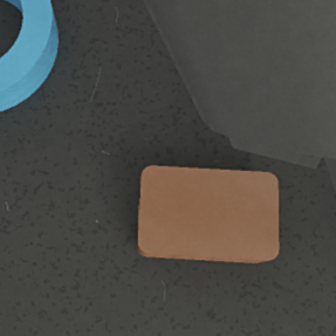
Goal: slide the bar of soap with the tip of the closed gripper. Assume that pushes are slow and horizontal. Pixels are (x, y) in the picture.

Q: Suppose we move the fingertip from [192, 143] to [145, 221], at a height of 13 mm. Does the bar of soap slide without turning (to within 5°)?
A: No.
